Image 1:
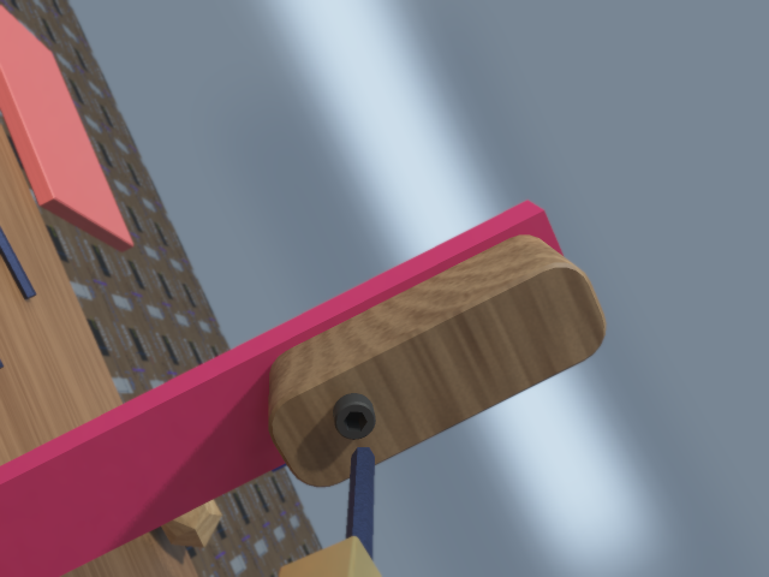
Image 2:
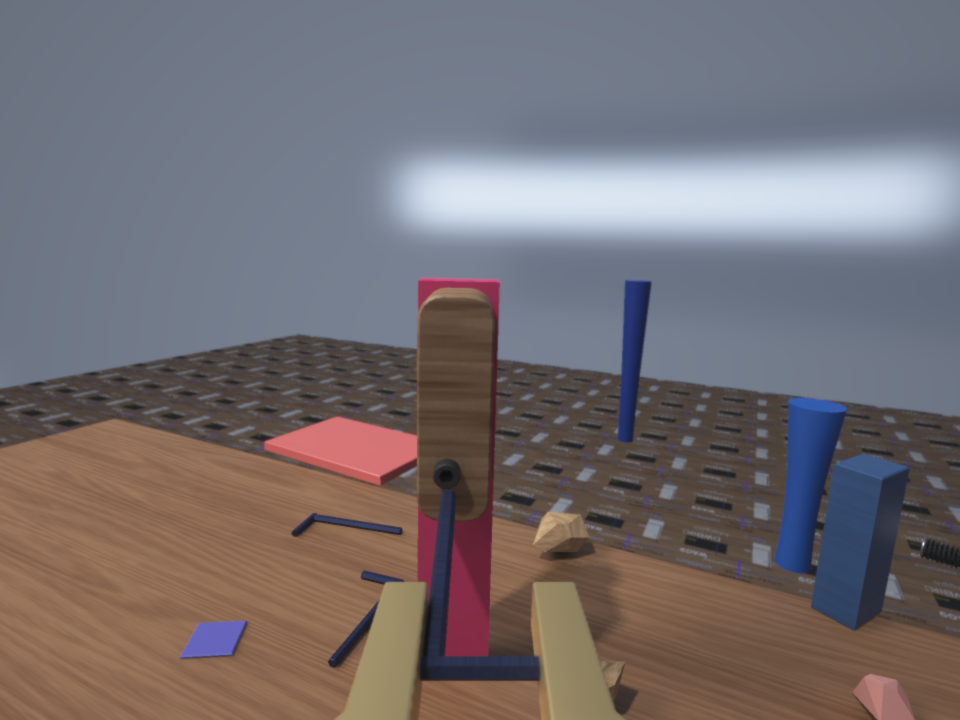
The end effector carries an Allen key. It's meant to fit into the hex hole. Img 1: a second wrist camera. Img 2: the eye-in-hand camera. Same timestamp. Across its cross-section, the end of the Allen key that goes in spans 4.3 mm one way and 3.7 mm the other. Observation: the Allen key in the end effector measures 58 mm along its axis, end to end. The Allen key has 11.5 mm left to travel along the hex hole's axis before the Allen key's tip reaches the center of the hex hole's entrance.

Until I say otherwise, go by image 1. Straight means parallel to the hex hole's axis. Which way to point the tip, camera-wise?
Away from the camera.
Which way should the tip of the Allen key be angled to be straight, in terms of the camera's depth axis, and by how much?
Away from the camera, 2°
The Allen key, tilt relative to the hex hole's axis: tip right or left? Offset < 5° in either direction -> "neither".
right
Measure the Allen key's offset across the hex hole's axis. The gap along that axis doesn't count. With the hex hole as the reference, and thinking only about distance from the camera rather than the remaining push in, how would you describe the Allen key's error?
Further from the camera than the target
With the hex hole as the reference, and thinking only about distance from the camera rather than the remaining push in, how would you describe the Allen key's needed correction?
Closer to the camera
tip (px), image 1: (363, 455)
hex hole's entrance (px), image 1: (355, 421)
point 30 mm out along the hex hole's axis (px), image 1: (373, 503)
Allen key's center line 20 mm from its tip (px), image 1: (360, 522)
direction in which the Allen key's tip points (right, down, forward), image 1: [0.00, -0.34, 0.94]
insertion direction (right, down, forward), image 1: [-0.13, -0.28, 0.95]
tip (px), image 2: (448, 495)
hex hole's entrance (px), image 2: (446, 477)
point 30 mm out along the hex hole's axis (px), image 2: (440, 527)
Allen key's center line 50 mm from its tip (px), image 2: (434, 643)
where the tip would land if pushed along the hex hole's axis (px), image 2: (450, 477)
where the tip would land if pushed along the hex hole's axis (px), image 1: (357, 427)
